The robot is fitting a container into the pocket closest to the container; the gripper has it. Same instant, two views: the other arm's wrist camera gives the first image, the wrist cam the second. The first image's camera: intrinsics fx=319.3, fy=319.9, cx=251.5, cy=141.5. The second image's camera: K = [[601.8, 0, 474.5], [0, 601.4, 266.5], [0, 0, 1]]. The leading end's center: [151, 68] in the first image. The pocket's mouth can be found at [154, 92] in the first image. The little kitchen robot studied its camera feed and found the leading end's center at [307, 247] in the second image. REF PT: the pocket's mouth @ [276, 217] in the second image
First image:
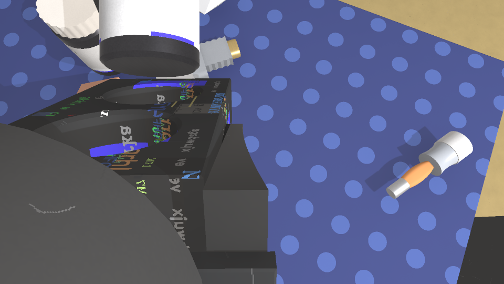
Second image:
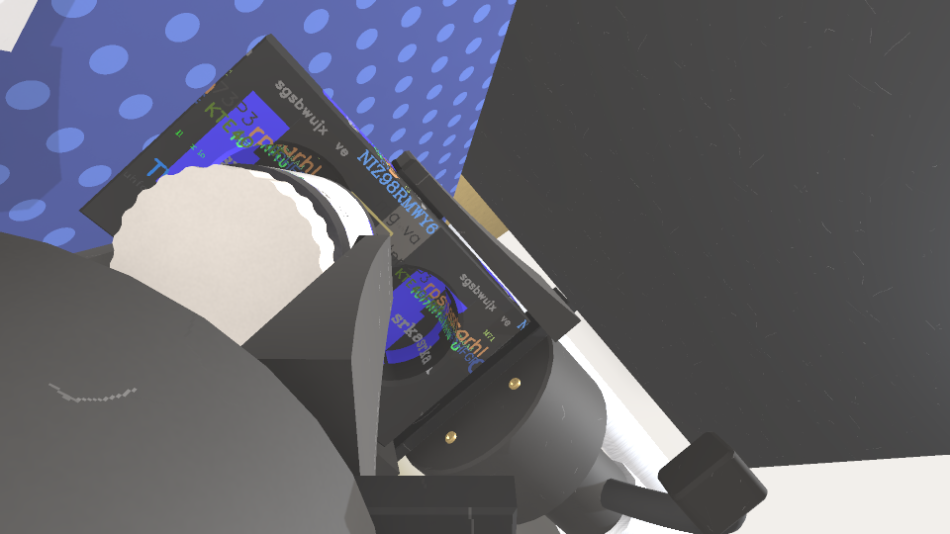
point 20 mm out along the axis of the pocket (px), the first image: [150, 51]
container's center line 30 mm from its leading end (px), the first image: [151, 4]
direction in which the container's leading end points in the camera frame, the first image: [0.01, 1.00, 0.00]
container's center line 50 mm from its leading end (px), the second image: [247, 263]
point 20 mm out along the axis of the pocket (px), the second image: [273, 238]
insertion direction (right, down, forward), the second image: [-0.25, -0.37, 0.90]
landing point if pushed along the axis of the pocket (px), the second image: [307, 233]
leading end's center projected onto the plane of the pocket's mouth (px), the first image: [155, 96]

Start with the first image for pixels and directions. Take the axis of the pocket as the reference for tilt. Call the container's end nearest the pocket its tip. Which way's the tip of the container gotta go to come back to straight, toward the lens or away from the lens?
Away

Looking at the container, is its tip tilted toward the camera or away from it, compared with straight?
toward

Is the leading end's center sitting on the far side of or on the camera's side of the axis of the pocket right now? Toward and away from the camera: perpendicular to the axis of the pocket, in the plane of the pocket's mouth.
camera's side

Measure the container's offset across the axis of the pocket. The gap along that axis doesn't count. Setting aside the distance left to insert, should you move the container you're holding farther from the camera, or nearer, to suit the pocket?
Farther

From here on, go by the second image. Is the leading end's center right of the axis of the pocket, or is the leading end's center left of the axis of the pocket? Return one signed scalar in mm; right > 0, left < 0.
9.8

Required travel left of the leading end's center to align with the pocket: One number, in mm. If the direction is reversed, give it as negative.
9.8

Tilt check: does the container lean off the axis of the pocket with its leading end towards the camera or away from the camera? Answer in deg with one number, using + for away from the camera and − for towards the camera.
14.3

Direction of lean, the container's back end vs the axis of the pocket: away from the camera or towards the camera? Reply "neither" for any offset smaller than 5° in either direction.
towards
